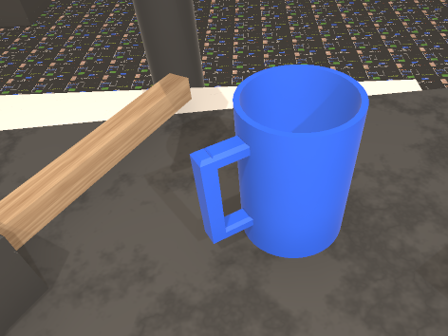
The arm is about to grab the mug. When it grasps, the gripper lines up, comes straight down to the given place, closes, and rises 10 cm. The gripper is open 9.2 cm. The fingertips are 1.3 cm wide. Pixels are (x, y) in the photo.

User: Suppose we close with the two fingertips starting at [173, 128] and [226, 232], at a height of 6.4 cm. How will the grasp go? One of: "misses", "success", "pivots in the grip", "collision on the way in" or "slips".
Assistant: success
